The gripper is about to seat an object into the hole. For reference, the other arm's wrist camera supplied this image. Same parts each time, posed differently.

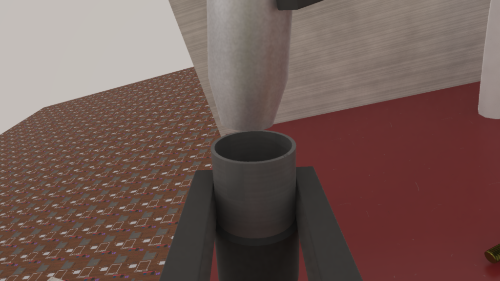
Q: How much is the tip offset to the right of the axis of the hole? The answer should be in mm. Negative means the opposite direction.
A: -1.6
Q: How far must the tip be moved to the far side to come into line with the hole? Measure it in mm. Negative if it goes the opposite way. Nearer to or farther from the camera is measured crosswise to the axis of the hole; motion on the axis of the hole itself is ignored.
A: -2.0
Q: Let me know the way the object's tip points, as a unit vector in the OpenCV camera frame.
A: [-0.02, 0.93, 0.36]

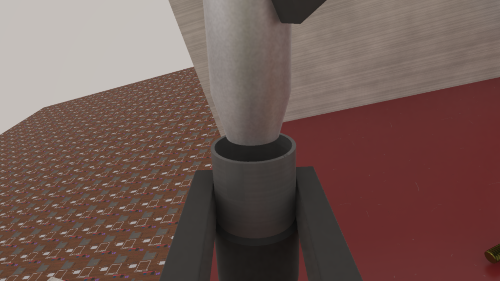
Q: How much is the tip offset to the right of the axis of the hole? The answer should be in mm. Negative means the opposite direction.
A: 0.0
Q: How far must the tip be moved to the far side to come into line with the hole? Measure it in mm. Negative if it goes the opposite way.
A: 0.0
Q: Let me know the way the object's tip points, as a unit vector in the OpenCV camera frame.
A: [0.04, 0.92, 0.38]

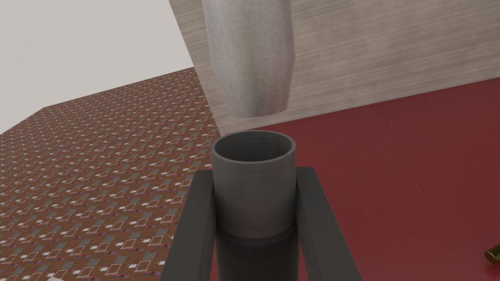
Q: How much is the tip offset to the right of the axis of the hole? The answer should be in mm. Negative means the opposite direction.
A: 2.5
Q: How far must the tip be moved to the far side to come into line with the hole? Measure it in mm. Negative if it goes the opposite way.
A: 3.2
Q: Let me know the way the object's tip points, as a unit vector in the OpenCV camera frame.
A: [0.12, 0.95, 0.28]

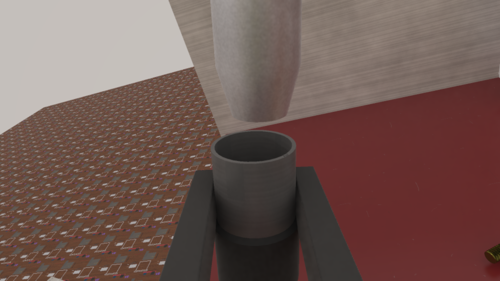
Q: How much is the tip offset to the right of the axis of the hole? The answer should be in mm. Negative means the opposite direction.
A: 2.4
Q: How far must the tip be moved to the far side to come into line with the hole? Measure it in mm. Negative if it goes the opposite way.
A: 3.0
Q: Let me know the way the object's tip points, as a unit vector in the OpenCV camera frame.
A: [0.04, 0.92, 0.38]
